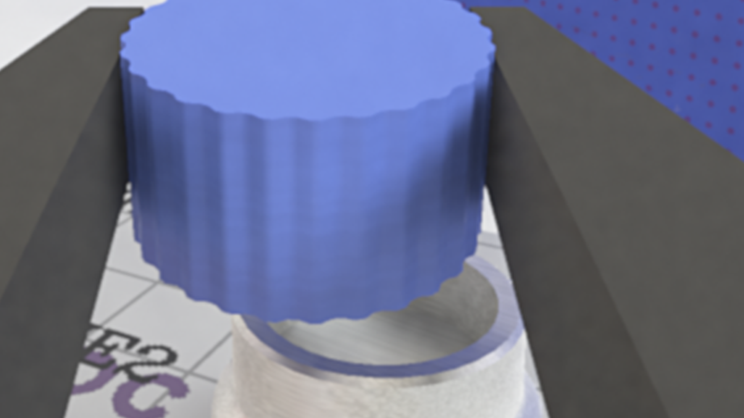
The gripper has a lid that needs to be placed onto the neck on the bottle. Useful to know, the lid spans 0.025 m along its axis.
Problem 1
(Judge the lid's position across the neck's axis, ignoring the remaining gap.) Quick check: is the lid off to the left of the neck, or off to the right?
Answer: It's off to the left.
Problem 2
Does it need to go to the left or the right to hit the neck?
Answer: right
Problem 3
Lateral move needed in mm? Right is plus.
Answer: 9 mm
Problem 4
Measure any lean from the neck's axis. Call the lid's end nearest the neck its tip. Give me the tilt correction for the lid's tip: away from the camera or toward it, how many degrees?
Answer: Toward the camera, 7°
